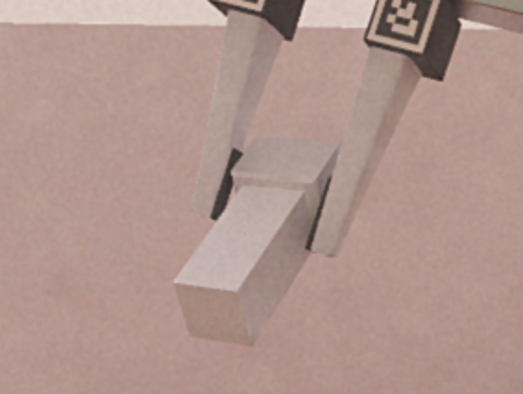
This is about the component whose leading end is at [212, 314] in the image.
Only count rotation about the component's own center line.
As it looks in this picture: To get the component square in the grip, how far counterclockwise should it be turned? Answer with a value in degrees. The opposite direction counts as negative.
-13

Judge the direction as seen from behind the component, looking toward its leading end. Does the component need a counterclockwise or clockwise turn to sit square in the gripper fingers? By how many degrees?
counterclockwise, 13°

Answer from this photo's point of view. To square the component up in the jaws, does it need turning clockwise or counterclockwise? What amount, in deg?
clockwise, 13°
